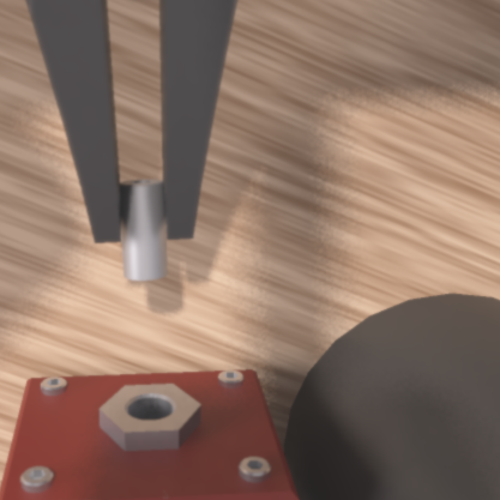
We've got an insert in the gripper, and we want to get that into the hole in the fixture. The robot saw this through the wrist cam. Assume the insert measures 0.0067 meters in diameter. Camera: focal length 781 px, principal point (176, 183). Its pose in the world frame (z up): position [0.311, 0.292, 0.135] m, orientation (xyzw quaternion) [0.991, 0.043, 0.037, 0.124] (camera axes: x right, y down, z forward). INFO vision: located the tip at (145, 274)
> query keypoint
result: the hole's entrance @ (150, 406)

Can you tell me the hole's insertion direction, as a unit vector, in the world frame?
[0.10, -0.99, 0.00]
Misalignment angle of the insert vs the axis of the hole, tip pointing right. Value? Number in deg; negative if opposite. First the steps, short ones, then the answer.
Tip at (145, 274)
10 mm back along its center line: (142, 210)
If it were straight, that would be at (144, 212)
The difference has a component of 1.7 px left
At about 6.65 px/mm, that's 1.7 / 6.65 = 0.3 mm
Its rear end leans asin(0.3 / 10) = 2° that way, so its tip points right
Answer: 2
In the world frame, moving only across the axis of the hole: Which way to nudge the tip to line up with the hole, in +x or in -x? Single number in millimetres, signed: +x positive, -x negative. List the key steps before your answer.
Move right ≈ 0.3 mm, along [0.99, 0.10, 0.02]
Move away from the camera ≈ 1.5 mm, along [0.02, 0.00, -1.00]
x: 0.3 × 0.99 + 1.5 × 0.02 = 0.3 mm
Answer: 0.3
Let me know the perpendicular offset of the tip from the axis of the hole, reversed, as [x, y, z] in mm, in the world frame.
[0.3, 0.0, -1.5]
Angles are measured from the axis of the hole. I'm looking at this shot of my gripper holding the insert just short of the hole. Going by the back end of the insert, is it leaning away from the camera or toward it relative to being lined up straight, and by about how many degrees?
Away from the camera, 7°
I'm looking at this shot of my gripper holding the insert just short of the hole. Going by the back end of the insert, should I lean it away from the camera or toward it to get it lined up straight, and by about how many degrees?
Toward the camera, 7°
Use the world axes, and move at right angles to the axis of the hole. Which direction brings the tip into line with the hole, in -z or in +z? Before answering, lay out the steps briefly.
Move right ≈ 0.3 mm, along [0.99, 0.10, 0.02]
Move away from the camera ≈ 1.5 mm, along [0.02, 0.00, -1.00]
z: 0.3 × 0.02 + 1.5 × -1.0 = -1.5 mm
Answer: -z
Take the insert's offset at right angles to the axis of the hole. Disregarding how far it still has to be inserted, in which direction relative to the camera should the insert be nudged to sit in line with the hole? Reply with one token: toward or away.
away
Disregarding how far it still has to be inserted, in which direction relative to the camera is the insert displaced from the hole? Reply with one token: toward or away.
toward
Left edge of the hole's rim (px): (127, 407)
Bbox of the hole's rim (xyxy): [127, 394, 173, 418]
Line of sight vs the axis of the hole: 60 deg
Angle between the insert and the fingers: 39 deg
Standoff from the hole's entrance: 23.4 mm
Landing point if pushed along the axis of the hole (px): (148, 411)
